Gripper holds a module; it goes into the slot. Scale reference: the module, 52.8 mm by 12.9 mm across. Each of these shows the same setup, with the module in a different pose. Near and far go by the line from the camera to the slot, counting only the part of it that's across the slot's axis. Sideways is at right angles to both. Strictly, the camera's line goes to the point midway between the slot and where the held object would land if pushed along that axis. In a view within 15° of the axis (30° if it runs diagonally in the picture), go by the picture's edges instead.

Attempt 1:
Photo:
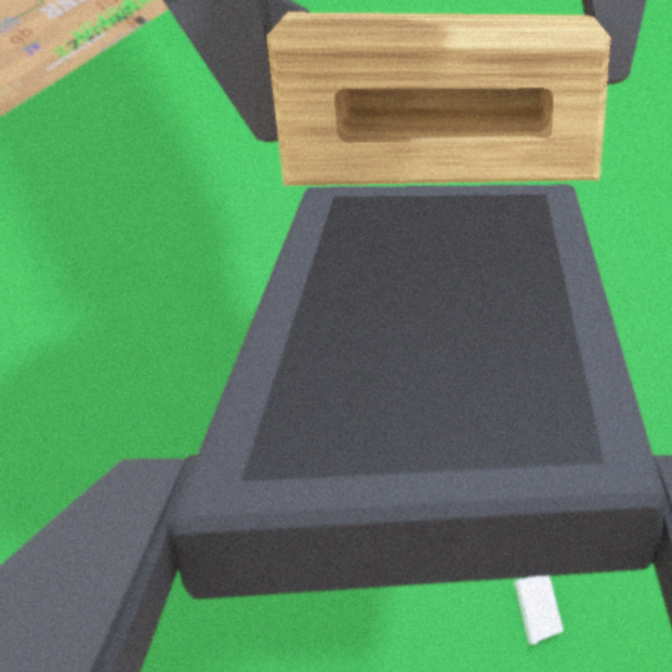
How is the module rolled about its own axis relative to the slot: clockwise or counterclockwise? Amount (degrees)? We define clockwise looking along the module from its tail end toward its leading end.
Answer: 0°
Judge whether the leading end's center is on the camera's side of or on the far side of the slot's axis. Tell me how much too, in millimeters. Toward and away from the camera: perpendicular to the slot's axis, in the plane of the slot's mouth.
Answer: far side, 4 mm
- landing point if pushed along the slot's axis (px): [443, 130]

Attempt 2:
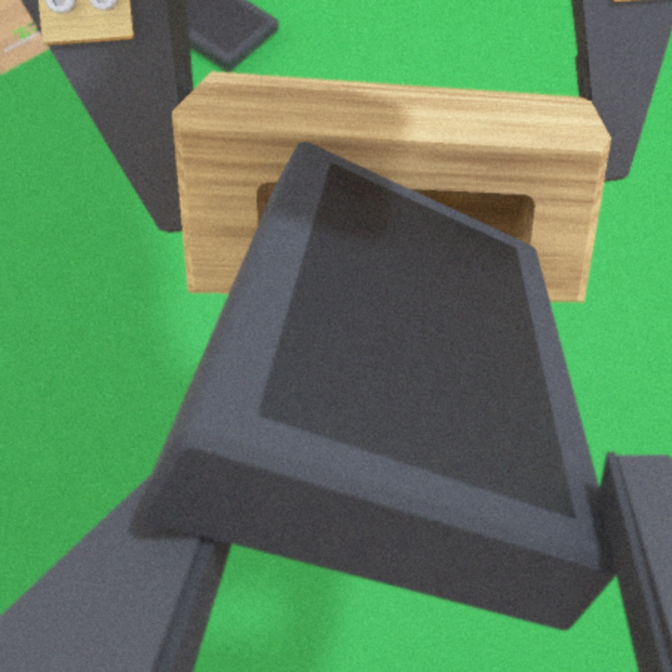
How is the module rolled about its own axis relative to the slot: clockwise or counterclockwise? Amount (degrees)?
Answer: clockwise, 26°
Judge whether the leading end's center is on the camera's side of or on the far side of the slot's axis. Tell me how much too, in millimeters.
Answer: camera's side, 1 mm
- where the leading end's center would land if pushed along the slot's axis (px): [412, 218]

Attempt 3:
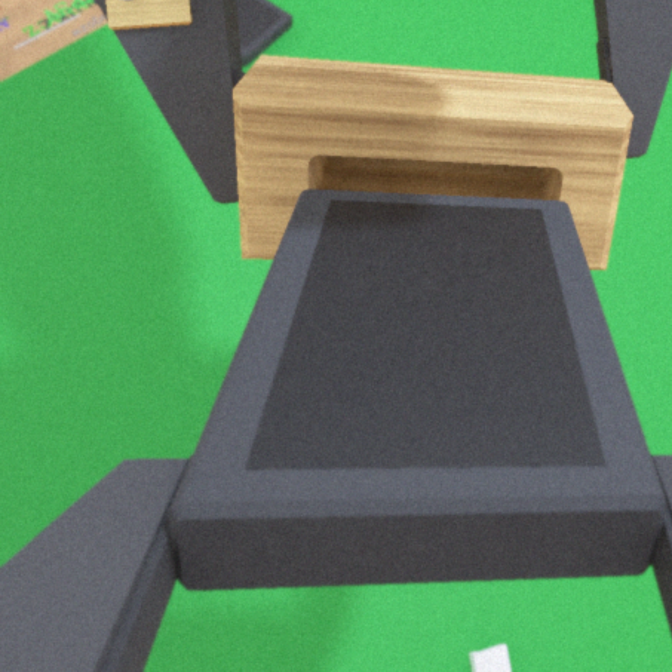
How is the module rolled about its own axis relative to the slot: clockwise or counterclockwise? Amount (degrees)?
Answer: 0°
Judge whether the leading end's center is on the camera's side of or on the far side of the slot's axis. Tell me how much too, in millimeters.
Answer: 0 mm
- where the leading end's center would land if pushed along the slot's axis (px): [437, 191]

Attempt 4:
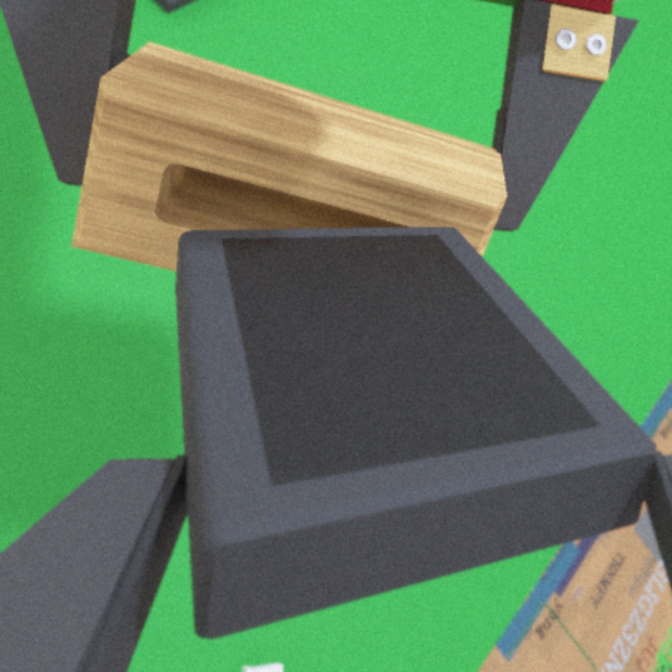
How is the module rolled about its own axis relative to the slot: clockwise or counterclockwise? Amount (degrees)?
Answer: counterclockwise, 8°
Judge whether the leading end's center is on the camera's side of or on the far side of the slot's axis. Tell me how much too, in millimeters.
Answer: camera's side, 4 mm
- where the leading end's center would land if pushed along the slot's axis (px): [338, 219]

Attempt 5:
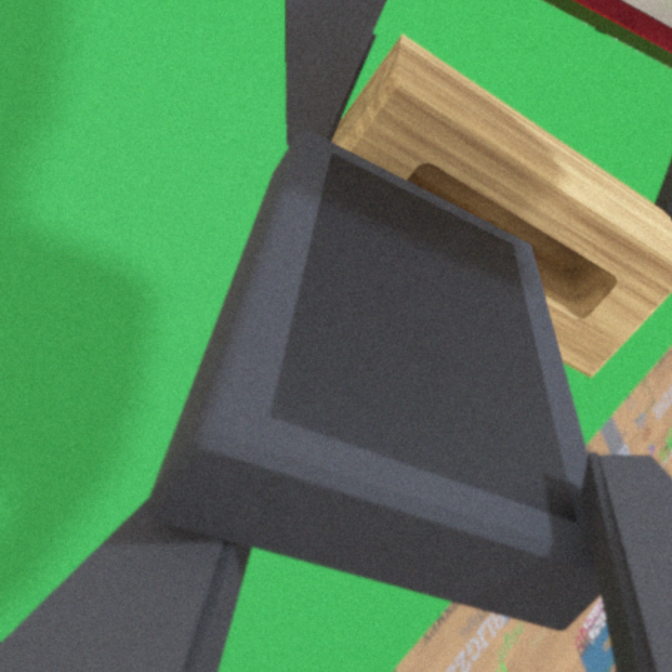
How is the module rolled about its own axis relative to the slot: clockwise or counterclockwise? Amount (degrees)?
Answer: counterclockwise, 3°
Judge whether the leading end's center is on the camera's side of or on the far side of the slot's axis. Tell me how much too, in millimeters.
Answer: camera's side, 14 mm
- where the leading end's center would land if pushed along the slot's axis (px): [410, 195]

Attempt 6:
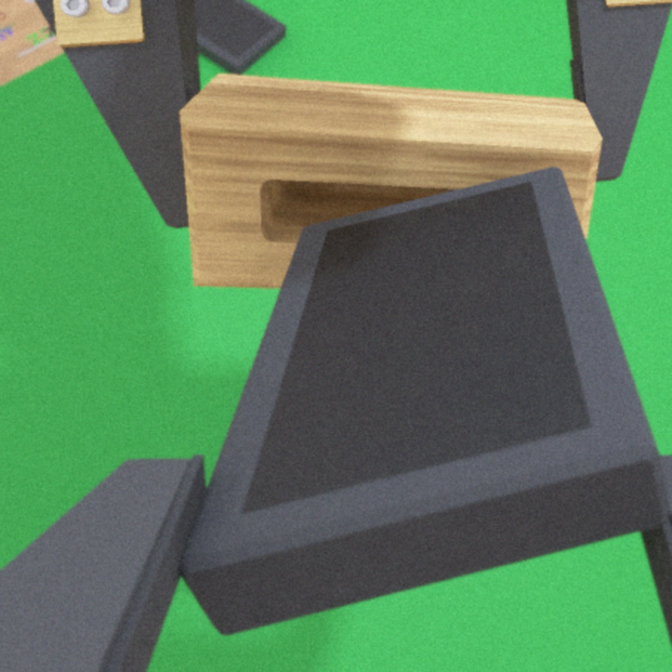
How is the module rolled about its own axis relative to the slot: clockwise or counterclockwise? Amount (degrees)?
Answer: counterclockwise, 18°
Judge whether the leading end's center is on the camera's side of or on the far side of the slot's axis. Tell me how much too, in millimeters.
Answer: camera's side, 3 mm
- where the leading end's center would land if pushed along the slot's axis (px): [439, 208]

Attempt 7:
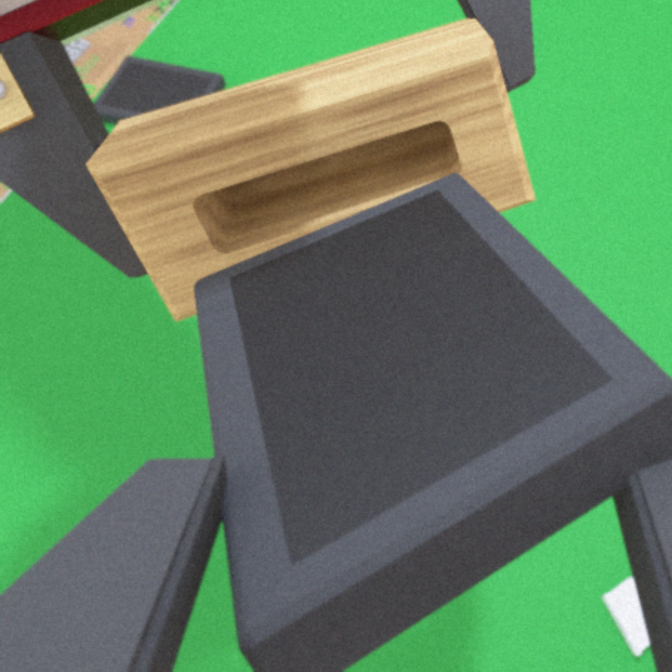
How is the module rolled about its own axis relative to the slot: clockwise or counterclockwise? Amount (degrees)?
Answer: clockwise, 2°
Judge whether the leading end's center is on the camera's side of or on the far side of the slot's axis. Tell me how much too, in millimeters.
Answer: far side, 5 mm
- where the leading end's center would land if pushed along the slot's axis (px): [343, 209]

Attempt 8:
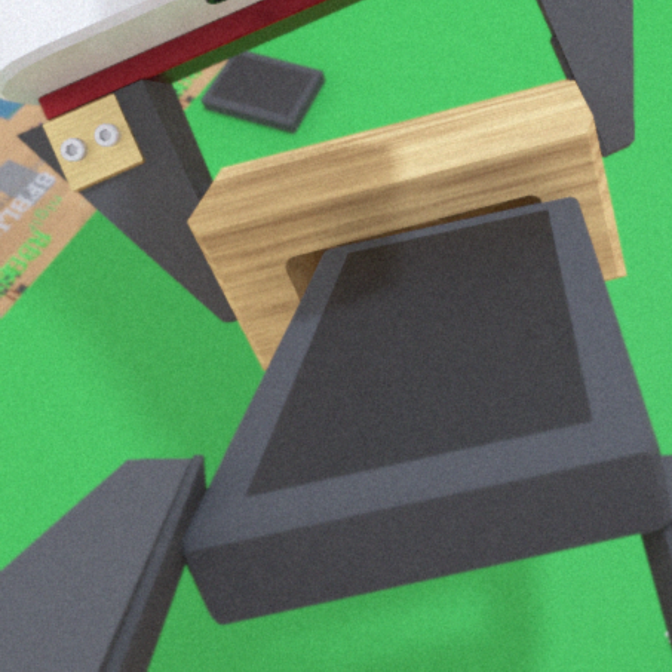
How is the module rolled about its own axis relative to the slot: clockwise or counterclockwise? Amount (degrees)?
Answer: clockwise, 2°
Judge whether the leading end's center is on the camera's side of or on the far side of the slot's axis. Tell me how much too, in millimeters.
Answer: camera's side, 3 mm
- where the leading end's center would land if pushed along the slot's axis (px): [456, 242]
